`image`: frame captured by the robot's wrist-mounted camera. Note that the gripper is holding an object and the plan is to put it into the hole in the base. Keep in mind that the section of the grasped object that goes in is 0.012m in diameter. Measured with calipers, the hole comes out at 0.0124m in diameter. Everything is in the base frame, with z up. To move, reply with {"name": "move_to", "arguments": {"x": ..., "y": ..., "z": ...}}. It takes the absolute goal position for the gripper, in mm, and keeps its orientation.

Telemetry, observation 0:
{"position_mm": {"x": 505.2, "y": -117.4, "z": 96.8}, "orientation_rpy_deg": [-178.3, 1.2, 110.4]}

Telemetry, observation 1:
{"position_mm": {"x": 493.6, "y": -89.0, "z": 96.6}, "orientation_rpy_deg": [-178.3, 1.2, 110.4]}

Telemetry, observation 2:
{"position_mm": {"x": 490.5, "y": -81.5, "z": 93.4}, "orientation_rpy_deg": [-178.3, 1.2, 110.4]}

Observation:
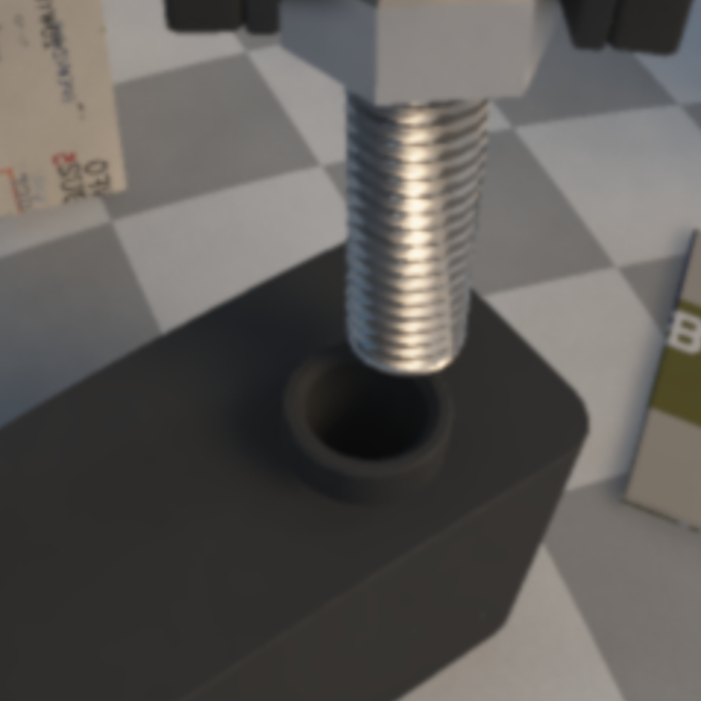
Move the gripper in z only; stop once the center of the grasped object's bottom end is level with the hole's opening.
{"name": "move_to", "arguments": {"x": 490.5, "y": -81.5, "z": 91.8}}
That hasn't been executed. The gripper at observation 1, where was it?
{"x": 493.6, "y": -89.0, "z": 96.6}
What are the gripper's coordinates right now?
{"x": 490.5, "y": -81.5, "z": 93.4}
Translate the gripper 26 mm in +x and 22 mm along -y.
{"name": "move_to", "arguments": {"x": 516.5, "y": -103.5, "z": 93.4}}
